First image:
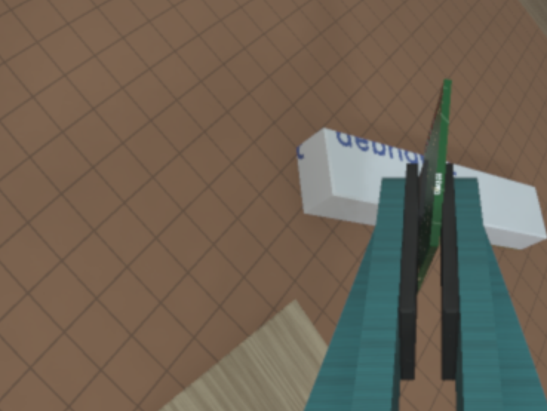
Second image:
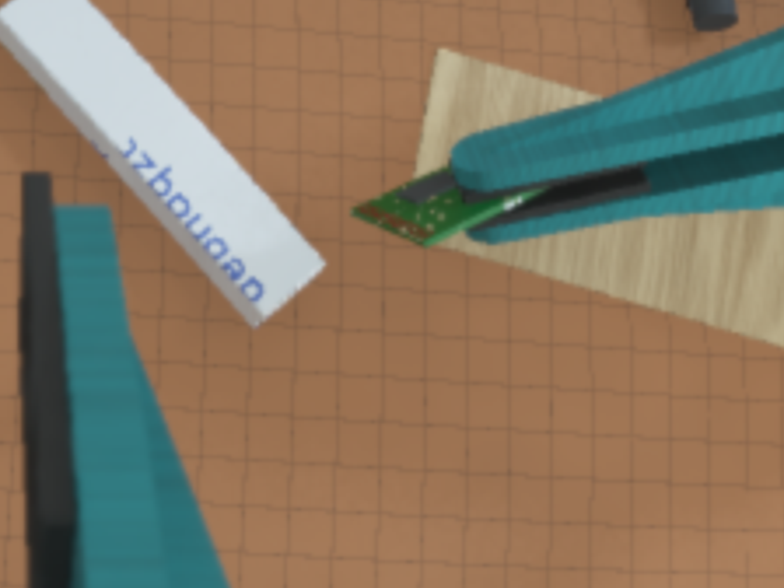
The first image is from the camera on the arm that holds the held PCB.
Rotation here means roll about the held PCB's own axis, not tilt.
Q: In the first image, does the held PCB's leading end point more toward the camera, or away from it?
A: Away
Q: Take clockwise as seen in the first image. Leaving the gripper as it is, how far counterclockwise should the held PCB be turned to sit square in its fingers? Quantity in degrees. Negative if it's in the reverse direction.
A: 9
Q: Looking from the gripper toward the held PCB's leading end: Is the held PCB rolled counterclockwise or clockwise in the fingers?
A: Clockwise
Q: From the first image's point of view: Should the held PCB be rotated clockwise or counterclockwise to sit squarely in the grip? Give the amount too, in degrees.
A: Counterclockwise, 9 degrees
